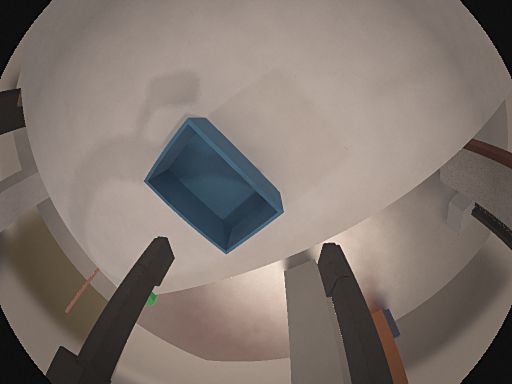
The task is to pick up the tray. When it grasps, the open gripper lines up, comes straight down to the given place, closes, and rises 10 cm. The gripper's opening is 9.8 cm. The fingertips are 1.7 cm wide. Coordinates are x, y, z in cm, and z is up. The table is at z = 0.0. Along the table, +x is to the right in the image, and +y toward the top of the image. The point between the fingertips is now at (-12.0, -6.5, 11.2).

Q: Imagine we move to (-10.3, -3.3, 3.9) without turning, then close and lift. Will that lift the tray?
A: Yes.

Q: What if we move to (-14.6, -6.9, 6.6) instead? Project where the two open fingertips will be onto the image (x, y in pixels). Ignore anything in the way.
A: (169, 217) and (274, 221)

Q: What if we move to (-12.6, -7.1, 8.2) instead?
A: (182, 229) and (301, 234)

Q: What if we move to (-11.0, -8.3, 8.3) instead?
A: (201, 243) and (318, 246)

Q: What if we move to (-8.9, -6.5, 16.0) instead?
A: (190, 321) and (391, 309)

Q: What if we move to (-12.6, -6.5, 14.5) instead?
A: (141, 282) and (322, 298)

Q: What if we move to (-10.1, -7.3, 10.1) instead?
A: (202, 250) and (337, 251)

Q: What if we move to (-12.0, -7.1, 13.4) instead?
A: (160, 278) and (325, 288)
